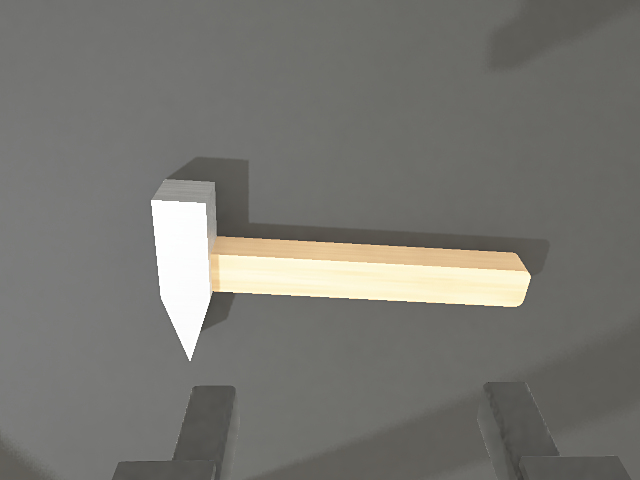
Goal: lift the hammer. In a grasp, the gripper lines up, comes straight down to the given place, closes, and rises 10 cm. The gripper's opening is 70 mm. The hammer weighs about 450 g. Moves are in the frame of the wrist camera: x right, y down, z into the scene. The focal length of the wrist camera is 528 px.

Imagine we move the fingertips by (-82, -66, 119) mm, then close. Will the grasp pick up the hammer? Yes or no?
Yes

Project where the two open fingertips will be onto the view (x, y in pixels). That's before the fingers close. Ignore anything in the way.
(115, 205) and (251, 203)

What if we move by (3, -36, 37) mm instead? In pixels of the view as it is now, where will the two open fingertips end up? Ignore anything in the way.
(261, 272) and (454, 270)

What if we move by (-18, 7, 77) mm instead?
(225, 365) and (384, 363)
